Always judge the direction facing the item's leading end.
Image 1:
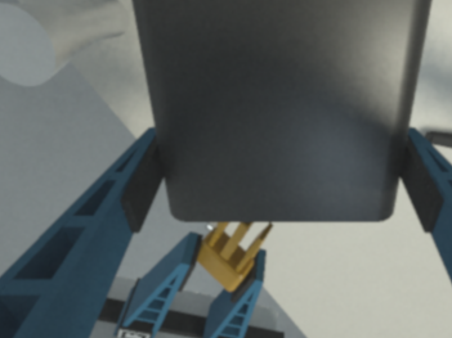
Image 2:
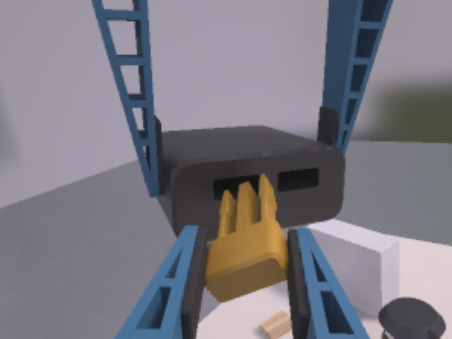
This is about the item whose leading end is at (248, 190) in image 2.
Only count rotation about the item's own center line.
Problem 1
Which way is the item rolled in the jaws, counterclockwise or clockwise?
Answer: Clockwise
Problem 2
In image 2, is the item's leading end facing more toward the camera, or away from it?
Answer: Away
